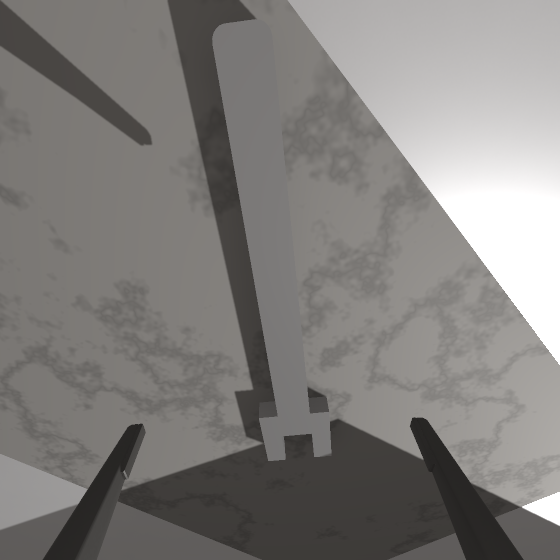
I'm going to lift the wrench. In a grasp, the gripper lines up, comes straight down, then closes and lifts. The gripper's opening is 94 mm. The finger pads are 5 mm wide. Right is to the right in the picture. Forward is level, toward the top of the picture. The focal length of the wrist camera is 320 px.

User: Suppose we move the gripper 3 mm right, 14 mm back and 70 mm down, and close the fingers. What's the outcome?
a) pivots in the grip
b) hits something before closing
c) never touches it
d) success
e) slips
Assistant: d
